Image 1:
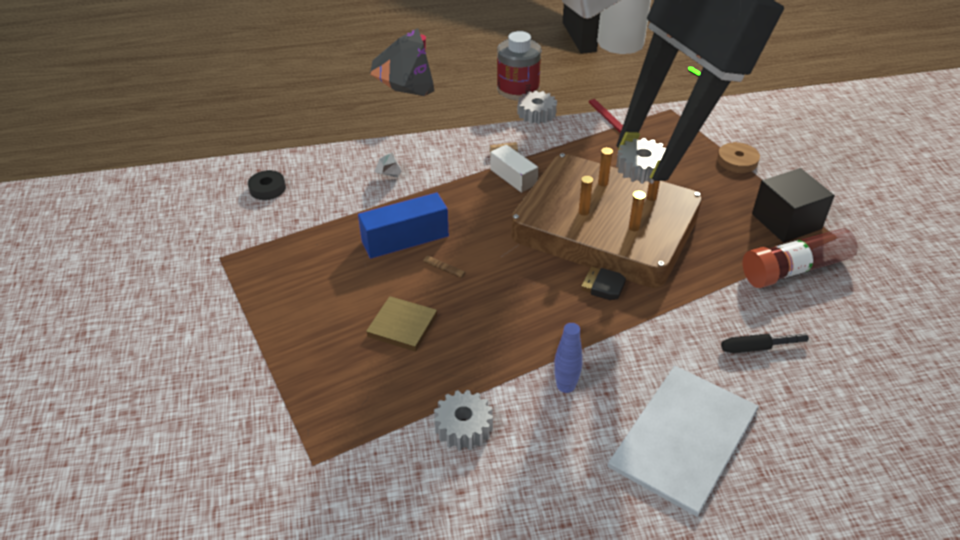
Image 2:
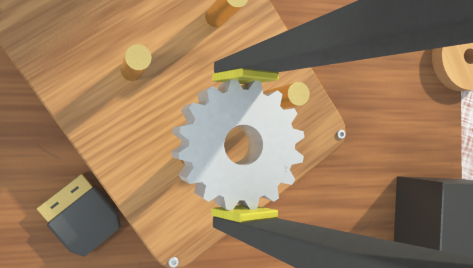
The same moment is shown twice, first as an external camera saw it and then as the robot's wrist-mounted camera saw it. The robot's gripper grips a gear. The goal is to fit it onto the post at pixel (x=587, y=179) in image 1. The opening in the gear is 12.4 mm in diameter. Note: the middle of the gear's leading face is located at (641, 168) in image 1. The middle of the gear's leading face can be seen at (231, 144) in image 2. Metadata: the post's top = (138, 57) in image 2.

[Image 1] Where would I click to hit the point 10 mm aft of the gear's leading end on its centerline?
(643, 157)

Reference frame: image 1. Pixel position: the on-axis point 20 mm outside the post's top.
(589, 159)

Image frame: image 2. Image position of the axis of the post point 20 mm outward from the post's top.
(143, 47)

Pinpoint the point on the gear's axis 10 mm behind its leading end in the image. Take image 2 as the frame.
(239, 144)

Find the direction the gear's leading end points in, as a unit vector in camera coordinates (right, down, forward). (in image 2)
[-0.28, 0.01, 0.96]

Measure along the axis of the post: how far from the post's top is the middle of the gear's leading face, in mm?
21.3 mm

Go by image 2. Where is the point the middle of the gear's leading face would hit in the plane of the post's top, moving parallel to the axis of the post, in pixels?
(215, 143)

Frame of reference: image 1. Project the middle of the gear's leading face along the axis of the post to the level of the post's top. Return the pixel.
(638, 189)

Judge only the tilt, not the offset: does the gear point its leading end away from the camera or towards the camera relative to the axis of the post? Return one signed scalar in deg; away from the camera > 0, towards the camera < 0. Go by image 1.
0

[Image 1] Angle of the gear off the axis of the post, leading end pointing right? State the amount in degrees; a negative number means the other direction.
0

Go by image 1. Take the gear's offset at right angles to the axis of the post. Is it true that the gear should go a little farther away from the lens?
Yes

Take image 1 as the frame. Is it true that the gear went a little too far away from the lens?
No

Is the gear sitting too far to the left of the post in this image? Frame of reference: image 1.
No
